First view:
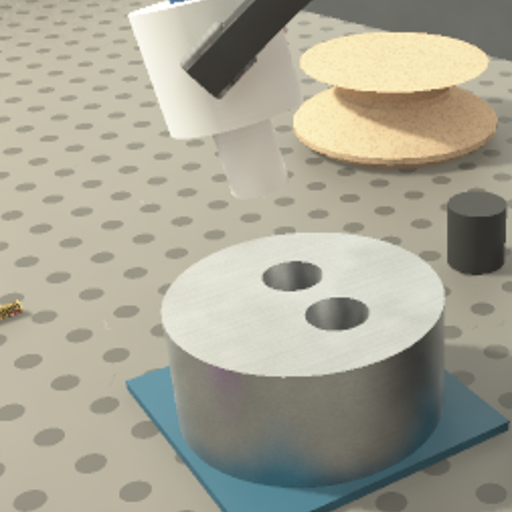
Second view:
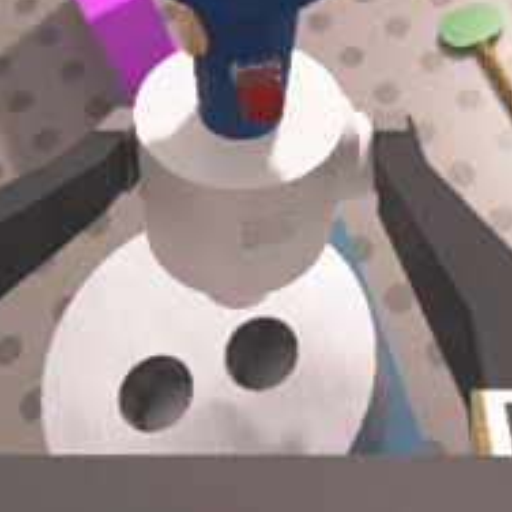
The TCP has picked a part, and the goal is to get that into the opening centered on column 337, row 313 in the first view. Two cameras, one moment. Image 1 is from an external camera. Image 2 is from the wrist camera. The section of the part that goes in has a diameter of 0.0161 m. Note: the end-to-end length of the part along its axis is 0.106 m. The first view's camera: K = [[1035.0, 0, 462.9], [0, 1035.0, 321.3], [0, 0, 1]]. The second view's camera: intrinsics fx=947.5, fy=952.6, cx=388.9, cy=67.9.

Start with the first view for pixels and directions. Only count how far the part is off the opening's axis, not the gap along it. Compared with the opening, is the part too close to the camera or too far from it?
Too far
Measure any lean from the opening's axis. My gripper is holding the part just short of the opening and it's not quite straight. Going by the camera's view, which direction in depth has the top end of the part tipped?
Away from the camera
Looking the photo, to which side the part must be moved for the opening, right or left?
Right
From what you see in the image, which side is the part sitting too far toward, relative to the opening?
The left
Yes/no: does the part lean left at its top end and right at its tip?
yes
